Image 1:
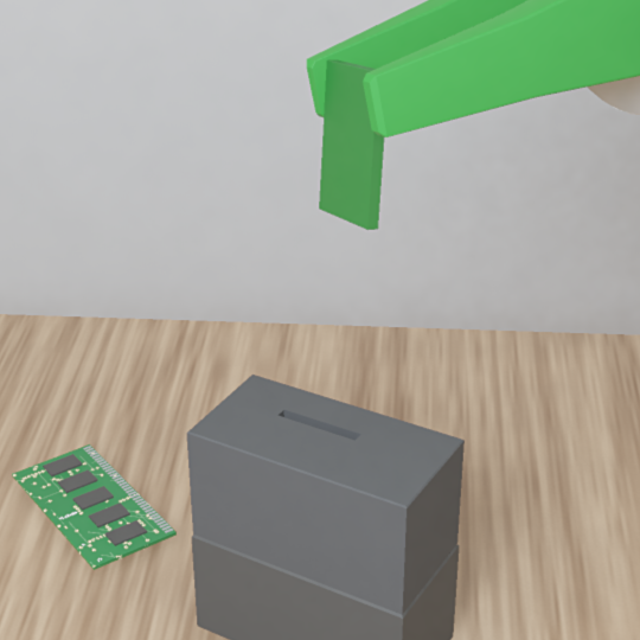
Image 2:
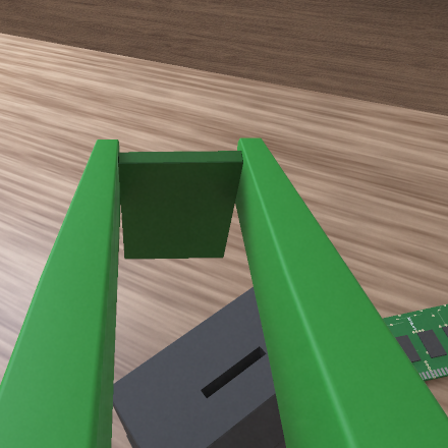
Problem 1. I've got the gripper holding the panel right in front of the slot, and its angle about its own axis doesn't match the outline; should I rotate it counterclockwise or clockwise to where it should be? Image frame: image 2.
Rotate it 32° counterclockwise.

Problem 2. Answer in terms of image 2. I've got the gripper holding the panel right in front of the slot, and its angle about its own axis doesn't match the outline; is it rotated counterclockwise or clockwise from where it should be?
It's rotated 32° clockwise from where it should be.

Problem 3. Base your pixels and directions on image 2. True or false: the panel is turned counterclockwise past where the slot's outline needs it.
False

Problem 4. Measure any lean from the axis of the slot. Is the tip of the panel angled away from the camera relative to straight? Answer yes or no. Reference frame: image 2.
yes

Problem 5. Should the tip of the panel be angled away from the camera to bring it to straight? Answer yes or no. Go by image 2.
no

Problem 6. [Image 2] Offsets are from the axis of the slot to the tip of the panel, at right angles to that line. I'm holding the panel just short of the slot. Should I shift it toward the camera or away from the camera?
I should shift it away from the camera.

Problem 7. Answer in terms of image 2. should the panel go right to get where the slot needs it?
yes

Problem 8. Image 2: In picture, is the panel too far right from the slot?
No

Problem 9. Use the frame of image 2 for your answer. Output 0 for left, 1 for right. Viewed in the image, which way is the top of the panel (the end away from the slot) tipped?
1

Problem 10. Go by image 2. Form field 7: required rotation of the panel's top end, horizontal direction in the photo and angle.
Left, 9°

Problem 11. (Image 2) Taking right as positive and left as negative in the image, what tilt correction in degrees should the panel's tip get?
9°
